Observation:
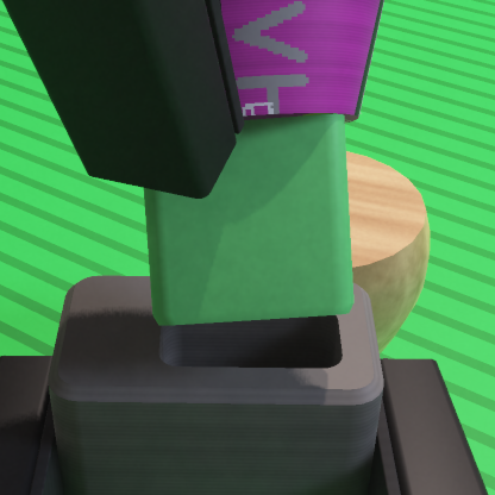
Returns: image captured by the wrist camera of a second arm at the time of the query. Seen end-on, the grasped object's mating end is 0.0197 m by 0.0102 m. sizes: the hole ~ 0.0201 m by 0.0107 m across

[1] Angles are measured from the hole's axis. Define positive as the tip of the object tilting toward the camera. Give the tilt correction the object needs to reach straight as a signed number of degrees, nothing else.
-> -34.6

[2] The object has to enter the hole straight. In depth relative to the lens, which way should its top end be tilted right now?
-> Toward the lens

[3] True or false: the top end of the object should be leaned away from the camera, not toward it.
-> False

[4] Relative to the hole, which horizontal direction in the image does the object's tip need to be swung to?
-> Left

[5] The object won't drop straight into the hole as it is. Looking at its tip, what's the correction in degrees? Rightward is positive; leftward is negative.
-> -5.5°

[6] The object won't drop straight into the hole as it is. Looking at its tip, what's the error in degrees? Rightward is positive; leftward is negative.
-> +5.5°

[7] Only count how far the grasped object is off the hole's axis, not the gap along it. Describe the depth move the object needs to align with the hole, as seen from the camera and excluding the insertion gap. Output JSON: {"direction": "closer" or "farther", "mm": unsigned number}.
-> {"direction": "farther", "mm": 7.6}

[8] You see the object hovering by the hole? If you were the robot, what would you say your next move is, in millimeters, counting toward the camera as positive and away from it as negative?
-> -7.6 mm

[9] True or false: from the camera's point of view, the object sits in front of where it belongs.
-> True
